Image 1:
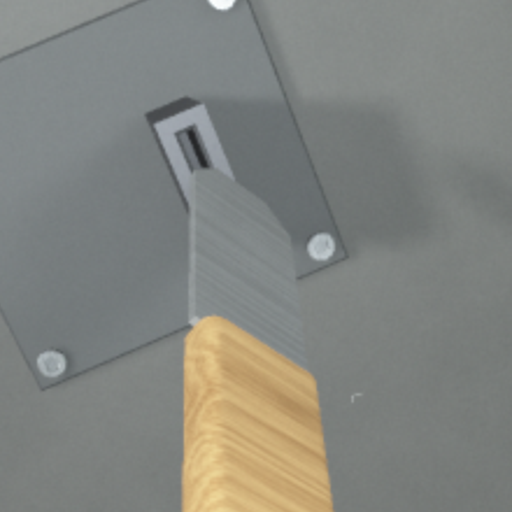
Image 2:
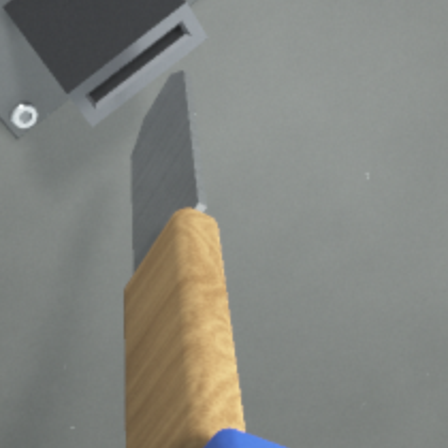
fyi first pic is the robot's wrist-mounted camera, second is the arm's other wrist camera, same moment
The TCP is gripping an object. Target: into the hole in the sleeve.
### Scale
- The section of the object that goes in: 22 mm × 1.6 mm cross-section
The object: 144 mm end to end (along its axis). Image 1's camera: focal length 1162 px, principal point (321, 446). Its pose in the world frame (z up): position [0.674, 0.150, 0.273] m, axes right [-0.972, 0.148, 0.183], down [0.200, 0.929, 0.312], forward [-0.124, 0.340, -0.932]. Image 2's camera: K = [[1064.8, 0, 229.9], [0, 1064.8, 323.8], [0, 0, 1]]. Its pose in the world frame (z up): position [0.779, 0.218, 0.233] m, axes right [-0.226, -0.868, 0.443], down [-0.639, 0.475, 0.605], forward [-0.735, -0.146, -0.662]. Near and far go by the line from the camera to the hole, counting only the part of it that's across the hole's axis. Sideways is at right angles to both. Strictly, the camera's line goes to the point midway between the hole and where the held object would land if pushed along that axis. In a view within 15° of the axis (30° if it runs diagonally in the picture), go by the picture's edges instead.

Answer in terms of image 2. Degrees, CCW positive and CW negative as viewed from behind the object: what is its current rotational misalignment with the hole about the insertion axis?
31°

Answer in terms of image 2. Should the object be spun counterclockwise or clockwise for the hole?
Clockwise

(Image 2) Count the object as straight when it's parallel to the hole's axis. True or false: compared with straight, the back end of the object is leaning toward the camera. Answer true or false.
true

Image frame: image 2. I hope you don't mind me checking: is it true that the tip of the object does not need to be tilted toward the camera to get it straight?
No

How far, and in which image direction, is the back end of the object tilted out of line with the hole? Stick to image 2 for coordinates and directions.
16° to the left

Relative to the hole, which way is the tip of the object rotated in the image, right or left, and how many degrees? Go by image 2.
Right, 16 degrees

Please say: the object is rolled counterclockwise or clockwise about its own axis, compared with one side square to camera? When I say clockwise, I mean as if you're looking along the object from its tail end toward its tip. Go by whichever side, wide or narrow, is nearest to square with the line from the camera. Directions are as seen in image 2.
clockwise

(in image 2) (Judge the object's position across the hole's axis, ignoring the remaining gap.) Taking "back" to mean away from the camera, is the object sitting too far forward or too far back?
too far back

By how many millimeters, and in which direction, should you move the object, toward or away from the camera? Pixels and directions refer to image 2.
4.9 mm toward the camera
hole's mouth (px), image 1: (211, 190)
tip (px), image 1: (240, 187)
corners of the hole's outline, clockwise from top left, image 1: (179, 135), (193, 129), (241, 244), (228, 249)
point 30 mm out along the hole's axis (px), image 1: (228, 209)
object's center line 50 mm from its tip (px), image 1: (249, 338)
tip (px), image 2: (158, 97)
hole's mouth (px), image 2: (138, 65)
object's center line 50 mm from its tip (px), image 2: (168, 237)
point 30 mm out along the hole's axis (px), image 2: (200, 137)
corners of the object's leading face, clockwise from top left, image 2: (170, 74), (173, 75), (147, 120), (143, 118)
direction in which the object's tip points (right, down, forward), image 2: [-0.08, -0.63, 0.77]
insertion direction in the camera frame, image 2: [-0.44, -0.61, 0.66]
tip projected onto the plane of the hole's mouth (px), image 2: (147, 84)
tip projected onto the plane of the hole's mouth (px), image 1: (236, 183)

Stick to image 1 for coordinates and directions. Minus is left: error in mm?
4.9 mm
